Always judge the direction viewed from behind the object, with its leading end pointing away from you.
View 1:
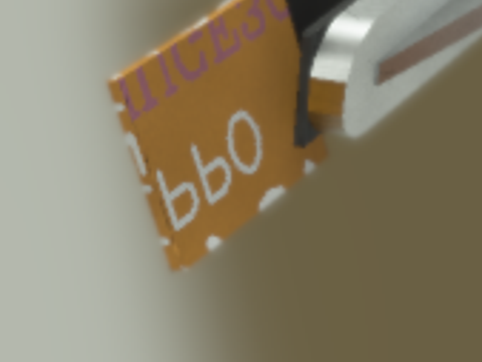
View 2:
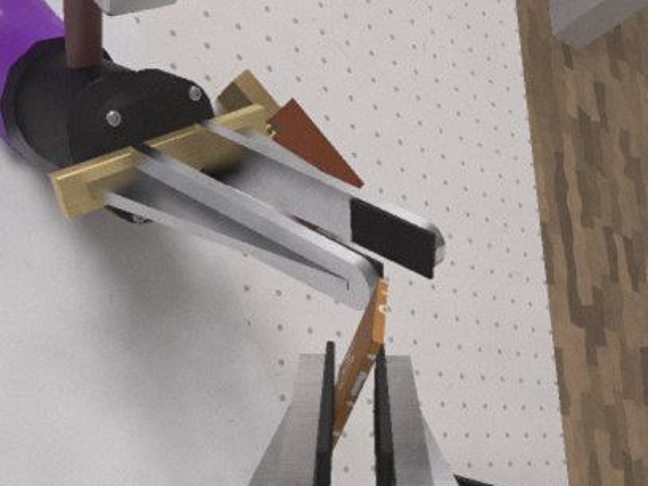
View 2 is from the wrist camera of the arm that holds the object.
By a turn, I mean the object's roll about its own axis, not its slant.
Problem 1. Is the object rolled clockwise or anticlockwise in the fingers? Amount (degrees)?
clockwise, 21 deg
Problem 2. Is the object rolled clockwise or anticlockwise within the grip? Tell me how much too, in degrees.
clockwise, 21 deg
